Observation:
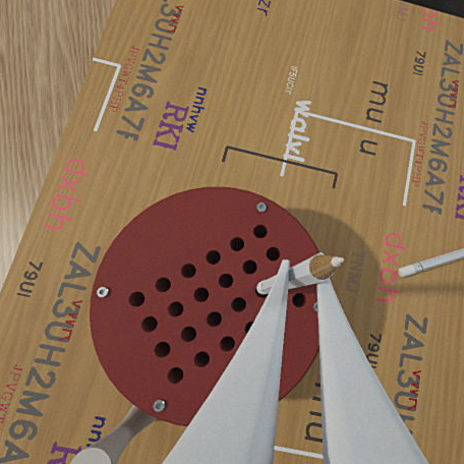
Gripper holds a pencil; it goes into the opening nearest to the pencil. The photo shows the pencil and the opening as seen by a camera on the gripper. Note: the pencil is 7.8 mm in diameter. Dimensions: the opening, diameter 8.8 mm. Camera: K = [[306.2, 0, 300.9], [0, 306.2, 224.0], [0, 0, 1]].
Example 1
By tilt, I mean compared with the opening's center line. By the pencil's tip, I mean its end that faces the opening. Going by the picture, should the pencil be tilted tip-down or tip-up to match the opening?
tip-up

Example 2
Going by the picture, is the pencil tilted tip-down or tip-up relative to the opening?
tip-down

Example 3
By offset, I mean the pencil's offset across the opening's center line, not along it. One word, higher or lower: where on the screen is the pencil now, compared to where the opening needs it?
higher

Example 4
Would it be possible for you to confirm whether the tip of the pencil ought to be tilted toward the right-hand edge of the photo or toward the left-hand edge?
It ought to be tilted toward the right-hand edge.
